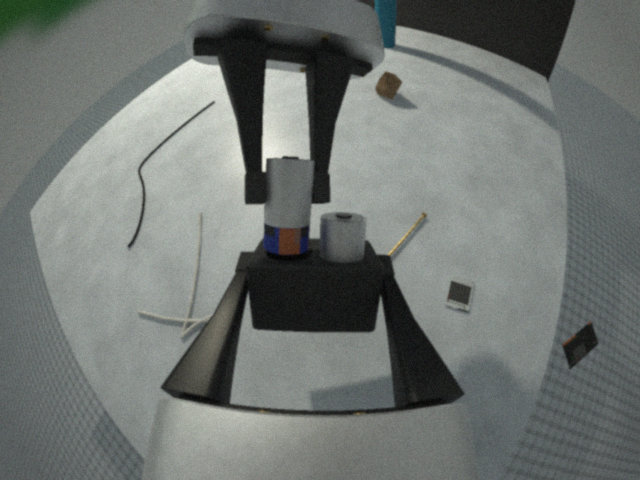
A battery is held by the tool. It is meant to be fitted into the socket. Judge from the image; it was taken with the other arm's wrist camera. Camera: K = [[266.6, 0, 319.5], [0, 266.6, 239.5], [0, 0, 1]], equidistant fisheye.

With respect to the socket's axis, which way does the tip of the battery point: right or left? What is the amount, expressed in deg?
Left, 3 deg

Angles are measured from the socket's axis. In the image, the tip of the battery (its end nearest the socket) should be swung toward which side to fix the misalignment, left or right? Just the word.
right

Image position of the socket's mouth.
(288, 251)

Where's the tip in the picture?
(286, 247)

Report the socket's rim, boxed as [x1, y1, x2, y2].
[266, 243, 311, 260]

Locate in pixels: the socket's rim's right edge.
(311, 251)

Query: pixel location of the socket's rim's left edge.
(266, 251)

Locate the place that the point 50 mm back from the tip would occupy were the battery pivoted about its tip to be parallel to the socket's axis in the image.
(286, 158)

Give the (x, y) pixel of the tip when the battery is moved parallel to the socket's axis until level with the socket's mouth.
(286, 252)

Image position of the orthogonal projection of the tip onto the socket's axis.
(288, 246)

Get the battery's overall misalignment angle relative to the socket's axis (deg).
3 deg
